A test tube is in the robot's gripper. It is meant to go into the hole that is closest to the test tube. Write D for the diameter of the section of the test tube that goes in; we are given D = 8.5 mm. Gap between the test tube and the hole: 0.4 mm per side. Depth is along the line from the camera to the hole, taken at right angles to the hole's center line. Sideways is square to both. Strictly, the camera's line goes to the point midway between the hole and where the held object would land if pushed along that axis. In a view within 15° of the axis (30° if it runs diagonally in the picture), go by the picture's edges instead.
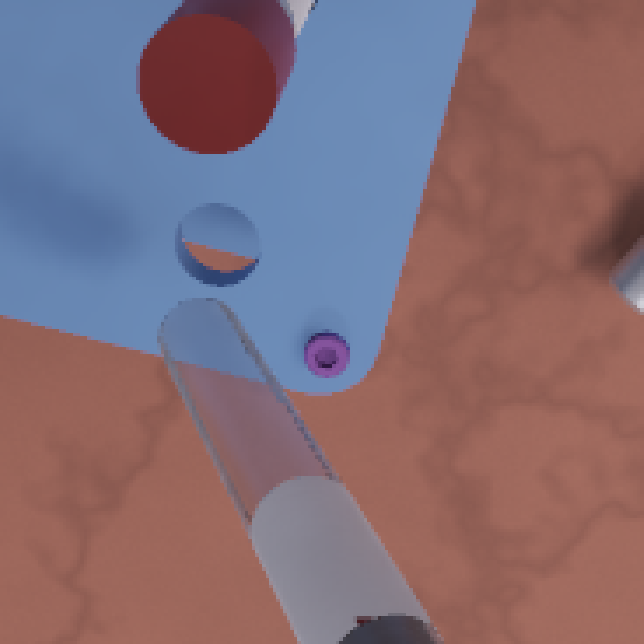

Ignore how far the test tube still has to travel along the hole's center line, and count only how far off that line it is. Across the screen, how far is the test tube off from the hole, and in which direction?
1.7 mm to the right
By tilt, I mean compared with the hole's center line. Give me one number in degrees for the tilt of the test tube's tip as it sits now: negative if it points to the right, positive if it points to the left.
+18°
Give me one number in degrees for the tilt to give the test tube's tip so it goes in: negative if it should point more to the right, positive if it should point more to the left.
-18°
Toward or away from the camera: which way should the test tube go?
Toward the camera
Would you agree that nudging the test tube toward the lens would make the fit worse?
No
